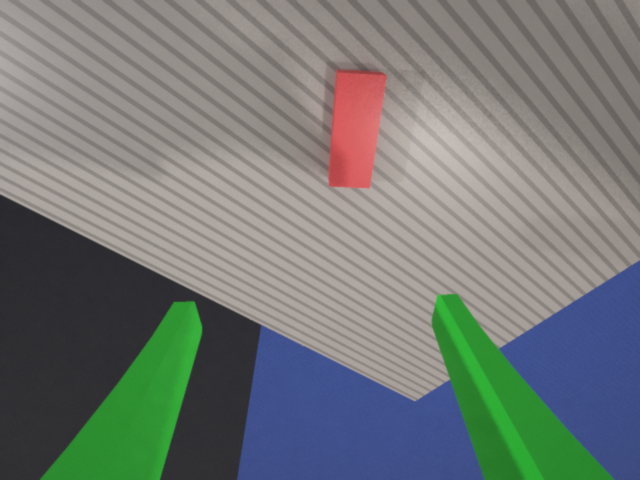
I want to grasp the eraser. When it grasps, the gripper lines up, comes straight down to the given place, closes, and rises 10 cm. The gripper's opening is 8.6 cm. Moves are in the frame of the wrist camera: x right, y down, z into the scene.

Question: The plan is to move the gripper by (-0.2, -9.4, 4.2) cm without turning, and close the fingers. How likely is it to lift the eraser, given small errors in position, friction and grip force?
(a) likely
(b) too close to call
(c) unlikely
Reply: a

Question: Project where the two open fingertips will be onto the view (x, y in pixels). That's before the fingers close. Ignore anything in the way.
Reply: (225, 101) and (401, 98)

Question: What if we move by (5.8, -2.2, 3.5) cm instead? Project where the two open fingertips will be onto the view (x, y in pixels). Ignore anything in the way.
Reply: (349, 250) and (531, 245)

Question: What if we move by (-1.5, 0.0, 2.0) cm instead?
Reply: (181, 304) and (383, 298)

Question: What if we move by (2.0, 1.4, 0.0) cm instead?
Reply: (254, 353) and (489, 345)

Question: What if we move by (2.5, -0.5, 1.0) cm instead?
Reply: (270, 295) and (488, 289)

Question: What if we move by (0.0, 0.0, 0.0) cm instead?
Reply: (198, 314) and (434, 307)

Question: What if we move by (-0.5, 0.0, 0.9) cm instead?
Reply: (193, 309) and (413, 303)

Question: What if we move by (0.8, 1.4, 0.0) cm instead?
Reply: (219, 352) and (454, 345)

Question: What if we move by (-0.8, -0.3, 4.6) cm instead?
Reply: (216, 288) and (388, 283)
